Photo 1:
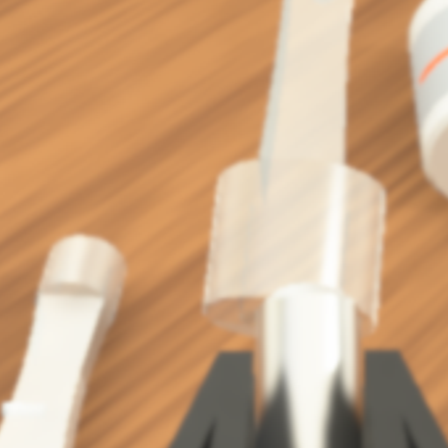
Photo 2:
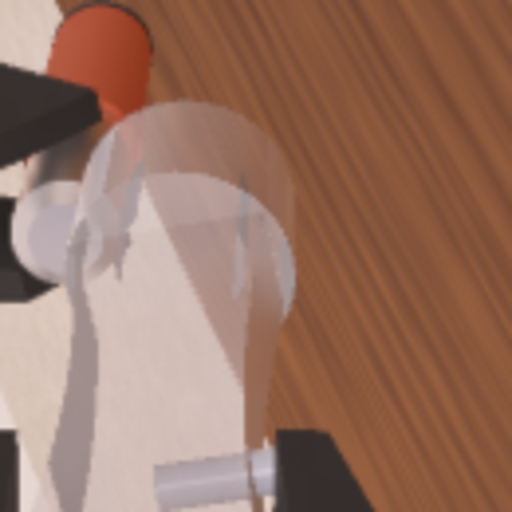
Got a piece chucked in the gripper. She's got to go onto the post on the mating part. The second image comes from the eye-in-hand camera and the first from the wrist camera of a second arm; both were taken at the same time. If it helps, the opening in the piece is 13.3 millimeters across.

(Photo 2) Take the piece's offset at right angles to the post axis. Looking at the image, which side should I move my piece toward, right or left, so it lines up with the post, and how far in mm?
Left, 13 mm

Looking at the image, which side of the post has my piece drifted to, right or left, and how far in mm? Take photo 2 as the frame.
Right, 13 mm

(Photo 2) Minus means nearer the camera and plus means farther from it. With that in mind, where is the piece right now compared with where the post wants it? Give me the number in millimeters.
-7 mm

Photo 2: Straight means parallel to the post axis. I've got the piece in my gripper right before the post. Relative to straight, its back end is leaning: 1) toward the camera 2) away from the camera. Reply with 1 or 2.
2

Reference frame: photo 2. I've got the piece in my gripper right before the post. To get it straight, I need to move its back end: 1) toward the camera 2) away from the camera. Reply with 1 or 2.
1
